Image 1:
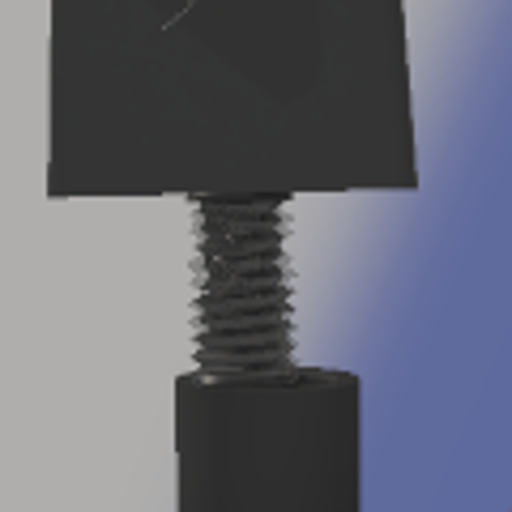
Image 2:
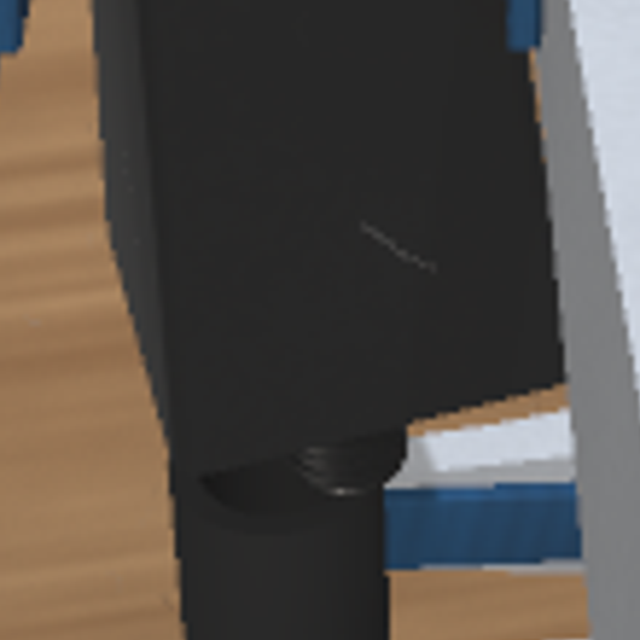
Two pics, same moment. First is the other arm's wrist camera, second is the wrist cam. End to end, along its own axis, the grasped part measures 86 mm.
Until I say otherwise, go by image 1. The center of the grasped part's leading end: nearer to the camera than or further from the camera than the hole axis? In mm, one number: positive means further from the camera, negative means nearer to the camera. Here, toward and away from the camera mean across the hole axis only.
-4.4
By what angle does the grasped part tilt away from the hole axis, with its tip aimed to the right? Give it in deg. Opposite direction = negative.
1
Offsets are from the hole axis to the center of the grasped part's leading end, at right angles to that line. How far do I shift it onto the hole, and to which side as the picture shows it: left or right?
1.6 mm to the right
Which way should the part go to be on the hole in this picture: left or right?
right
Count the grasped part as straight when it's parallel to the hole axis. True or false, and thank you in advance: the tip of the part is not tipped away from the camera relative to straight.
True
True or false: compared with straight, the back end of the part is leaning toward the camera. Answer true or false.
false
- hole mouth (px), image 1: (267, 378)
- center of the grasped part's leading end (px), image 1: (245, 382)
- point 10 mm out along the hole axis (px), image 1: (265, 241)
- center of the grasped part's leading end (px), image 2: (348, 452)
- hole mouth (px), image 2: (275, 456)
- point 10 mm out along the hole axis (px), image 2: (266, 334)
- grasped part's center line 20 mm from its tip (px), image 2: (322, 209)
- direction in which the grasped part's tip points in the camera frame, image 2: [0.07, 0.86, 0.50]
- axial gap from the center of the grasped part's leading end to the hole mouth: 0.3 mm
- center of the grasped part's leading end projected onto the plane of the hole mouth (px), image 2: (348, 456)
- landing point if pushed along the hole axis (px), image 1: (245, 387)
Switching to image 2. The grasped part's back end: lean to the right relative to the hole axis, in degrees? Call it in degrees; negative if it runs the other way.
-2
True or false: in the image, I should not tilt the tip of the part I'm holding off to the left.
False
